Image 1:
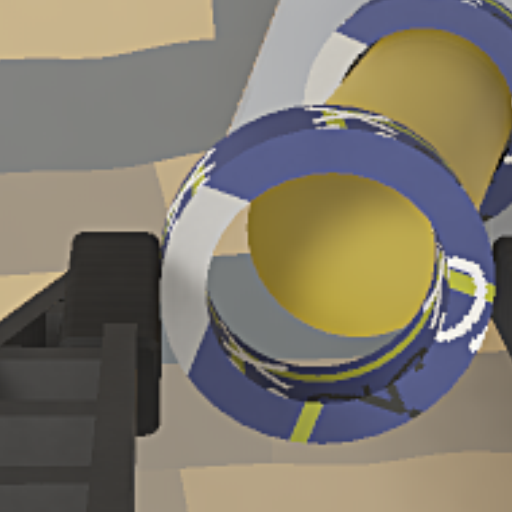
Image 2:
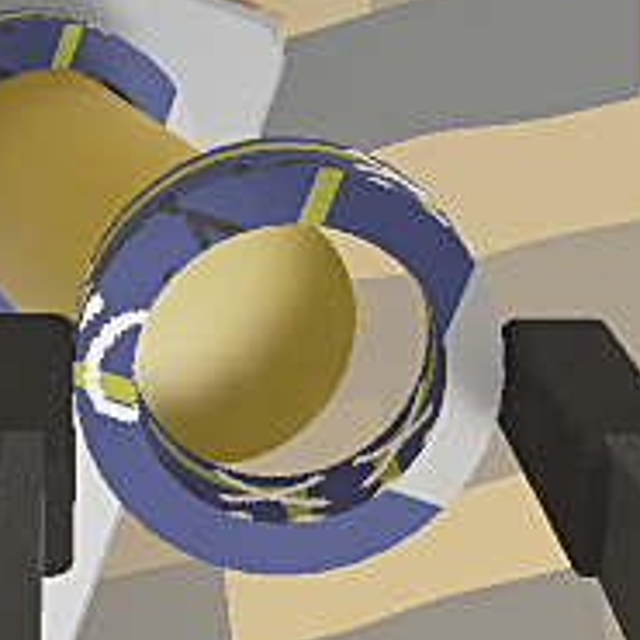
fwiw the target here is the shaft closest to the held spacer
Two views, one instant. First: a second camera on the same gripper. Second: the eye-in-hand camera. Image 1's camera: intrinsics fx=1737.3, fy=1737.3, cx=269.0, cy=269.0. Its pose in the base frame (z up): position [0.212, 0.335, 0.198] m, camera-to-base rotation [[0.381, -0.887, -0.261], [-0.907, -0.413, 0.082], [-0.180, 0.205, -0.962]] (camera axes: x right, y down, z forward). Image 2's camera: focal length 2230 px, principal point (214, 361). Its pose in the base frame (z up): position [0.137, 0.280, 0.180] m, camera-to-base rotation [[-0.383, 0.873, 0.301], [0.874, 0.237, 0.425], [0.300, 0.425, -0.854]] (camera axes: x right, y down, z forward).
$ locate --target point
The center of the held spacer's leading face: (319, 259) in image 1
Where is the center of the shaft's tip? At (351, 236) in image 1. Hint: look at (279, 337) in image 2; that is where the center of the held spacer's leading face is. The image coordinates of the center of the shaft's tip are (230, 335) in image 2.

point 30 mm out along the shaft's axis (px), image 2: (428, 501)
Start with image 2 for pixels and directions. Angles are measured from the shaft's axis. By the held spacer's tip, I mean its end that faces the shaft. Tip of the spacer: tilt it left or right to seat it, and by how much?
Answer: Left by 17°
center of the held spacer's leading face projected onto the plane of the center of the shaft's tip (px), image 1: (328, 244)
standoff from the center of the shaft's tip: 3.9 mm
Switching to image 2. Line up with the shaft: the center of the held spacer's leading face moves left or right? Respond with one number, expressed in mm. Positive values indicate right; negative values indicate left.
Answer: -1.9
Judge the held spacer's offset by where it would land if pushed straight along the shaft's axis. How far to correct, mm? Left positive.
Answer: 1.9 mm
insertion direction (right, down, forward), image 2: [-0.35, -0.31, 0.89]
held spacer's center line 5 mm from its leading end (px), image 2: (286, 362)
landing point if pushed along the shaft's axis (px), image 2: (257, 319)
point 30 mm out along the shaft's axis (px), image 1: (269, 370)
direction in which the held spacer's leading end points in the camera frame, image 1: [-0.06, -0.33, 0.94]
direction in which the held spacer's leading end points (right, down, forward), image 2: [-0.06, -0.33, 0.94]
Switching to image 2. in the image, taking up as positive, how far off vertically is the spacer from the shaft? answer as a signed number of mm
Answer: +0.9 mm
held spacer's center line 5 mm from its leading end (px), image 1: (325, 279)
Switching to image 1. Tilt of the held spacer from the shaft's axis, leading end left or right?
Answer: left
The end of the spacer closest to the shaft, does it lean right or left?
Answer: It leans left.
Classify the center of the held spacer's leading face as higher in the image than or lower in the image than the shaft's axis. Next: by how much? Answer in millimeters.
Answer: lower, 0.9 mm
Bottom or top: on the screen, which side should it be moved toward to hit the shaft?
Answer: top
